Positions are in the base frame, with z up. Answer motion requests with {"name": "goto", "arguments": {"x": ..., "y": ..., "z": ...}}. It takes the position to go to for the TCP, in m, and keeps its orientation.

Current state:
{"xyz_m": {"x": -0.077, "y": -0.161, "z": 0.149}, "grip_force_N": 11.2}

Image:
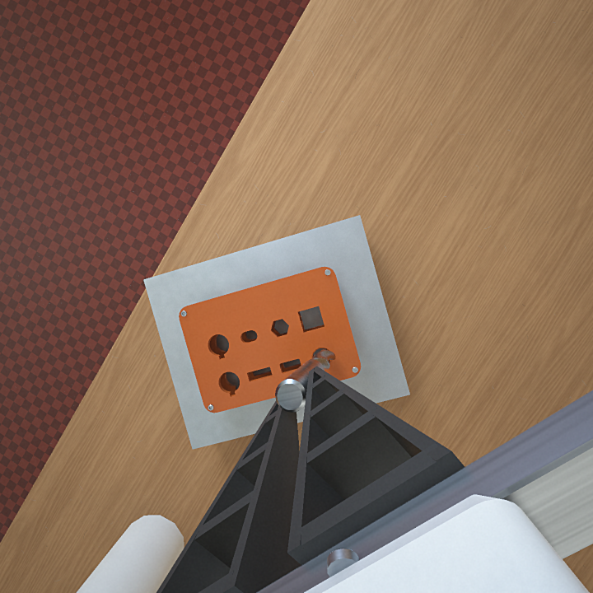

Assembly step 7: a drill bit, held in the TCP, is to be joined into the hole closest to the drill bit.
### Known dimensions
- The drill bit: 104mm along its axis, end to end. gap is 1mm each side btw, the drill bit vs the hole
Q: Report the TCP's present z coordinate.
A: 0.149 m
